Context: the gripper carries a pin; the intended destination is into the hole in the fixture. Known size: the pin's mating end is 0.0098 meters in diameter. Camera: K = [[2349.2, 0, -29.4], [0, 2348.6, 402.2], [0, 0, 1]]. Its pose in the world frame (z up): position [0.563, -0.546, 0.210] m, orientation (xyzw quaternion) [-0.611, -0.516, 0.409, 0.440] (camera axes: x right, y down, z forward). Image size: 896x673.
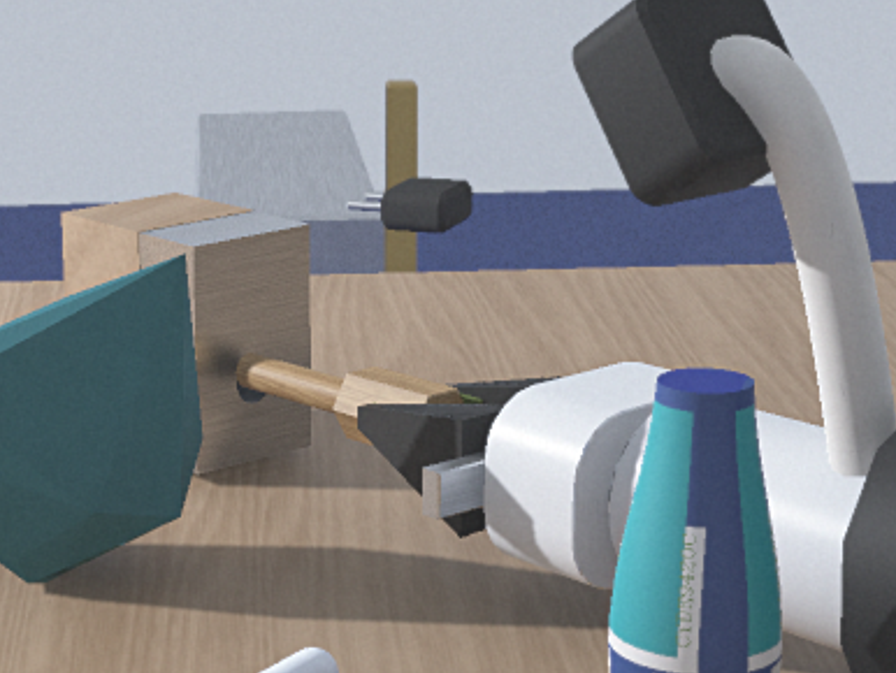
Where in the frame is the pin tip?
(249, 370)

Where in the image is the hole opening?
(254, 381)

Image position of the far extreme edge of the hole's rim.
(270, 386)

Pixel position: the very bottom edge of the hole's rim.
(247, 402)

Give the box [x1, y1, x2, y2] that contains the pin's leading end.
[236, 353, 262, 387]

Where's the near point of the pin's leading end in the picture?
(237, 366)

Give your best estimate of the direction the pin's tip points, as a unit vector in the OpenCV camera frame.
[-0.58, -0.20, 0.79]

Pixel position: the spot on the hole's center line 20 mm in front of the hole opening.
(300, 396)

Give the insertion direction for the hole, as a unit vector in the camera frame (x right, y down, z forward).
[-0.54, -0.21, 0.82]

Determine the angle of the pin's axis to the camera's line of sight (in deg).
43.8°

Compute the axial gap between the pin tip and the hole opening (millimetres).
5 mm

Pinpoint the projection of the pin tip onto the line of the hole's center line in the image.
(265, 384)

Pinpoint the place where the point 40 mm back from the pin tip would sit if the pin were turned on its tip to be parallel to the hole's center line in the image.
(344, 400)

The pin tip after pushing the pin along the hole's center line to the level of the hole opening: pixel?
(238, 366)

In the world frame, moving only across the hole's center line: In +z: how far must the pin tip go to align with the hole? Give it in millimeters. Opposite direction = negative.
-5

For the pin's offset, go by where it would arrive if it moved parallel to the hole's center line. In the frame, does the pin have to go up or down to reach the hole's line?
It has to go down in the frame.

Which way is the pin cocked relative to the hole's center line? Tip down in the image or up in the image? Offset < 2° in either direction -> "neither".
neither

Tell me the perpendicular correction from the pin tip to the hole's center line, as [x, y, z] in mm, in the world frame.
[-2.4, 5.3, -5.4]

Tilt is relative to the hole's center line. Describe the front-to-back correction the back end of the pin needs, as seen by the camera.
Leaning toward the camera

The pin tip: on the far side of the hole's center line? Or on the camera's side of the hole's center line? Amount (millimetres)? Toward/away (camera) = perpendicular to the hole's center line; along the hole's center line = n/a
camera's side, 8 mm

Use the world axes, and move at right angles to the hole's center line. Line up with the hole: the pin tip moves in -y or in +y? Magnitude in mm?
+y, 5 mm

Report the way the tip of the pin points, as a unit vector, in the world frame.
[-0.89, -0.46, 0.00]
